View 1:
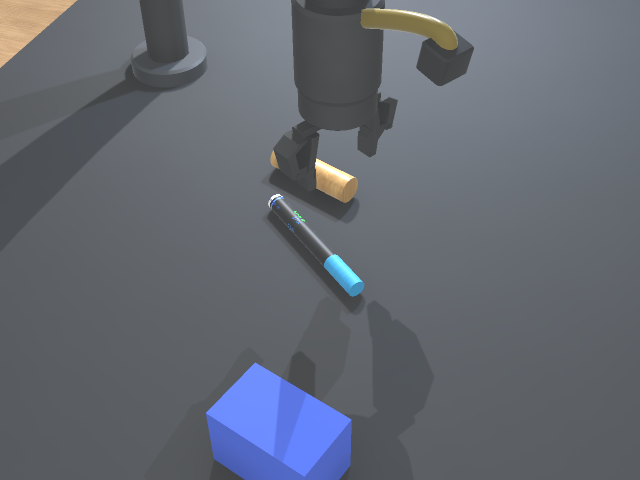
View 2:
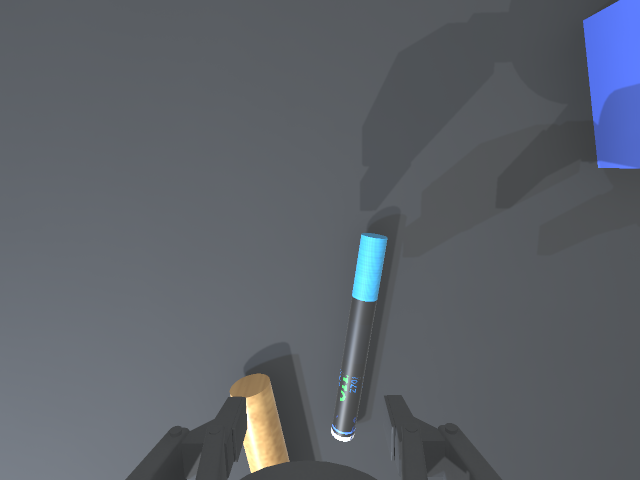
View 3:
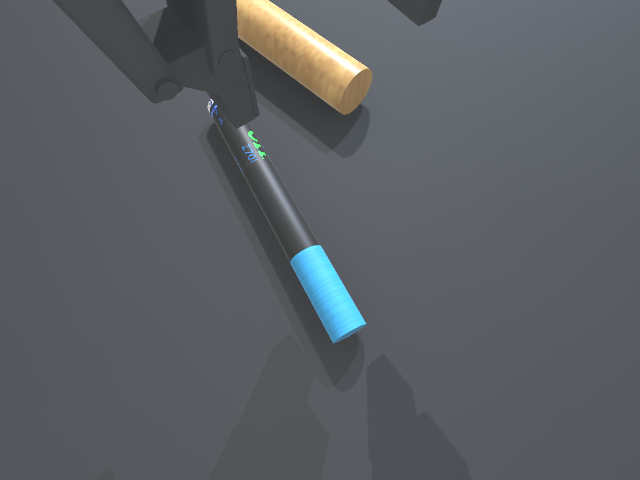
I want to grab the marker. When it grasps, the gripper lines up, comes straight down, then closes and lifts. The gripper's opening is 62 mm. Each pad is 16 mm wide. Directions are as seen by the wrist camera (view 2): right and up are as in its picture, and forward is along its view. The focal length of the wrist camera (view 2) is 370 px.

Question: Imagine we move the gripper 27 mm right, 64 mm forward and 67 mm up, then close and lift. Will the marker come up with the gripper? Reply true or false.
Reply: true

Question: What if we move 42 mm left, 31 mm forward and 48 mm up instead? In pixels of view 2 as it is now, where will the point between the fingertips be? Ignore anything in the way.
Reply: (236, 295)

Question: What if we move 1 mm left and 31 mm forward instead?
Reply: (314, 384)

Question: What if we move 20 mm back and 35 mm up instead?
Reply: (314, 345)

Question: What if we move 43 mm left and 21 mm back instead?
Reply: (206, 436)

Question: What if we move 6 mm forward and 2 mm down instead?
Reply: (315, 409)

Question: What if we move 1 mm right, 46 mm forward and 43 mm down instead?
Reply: (317, 448)

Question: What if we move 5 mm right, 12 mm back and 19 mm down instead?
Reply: (326, 469)

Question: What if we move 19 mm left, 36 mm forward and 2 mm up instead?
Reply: (280, 377)
